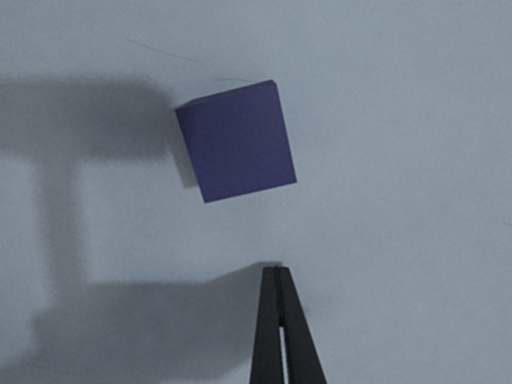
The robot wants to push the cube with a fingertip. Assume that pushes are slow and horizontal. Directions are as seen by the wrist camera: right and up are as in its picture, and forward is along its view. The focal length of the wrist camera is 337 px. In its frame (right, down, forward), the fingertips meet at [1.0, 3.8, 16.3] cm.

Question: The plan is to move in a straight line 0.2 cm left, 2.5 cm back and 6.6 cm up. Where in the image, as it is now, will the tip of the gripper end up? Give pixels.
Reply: [275, 122]

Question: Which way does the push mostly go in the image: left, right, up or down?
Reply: up

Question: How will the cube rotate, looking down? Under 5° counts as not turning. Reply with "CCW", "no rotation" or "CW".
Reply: CCW
